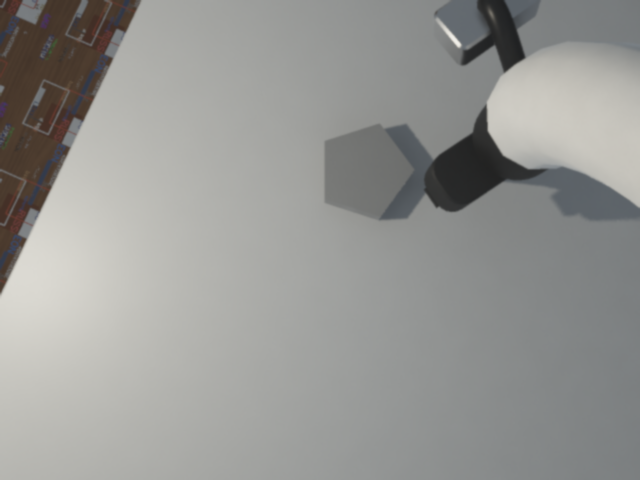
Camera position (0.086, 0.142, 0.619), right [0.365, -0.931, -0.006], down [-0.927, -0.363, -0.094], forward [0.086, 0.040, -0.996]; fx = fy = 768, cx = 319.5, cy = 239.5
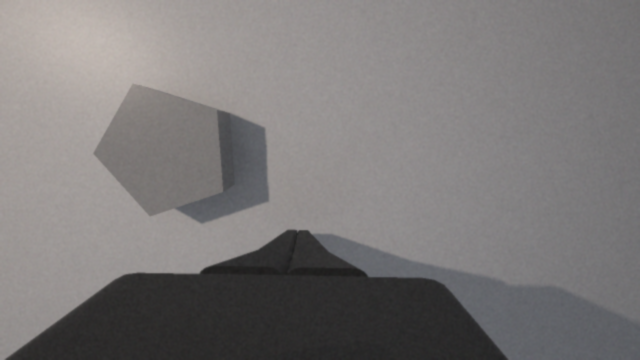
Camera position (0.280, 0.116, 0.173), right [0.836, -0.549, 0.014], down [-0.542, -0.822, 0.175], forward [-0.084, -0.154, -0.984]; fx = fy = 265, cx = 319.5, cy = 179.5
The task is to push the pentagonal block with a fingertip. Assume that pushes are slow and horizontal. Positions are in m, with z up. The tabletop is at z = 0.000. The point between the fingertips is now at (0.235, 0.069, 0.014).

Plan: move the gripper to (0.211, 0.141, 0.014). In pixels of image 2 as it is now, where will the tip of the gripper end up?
(196, 161)

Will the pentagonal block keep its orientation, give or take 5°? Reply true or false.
true
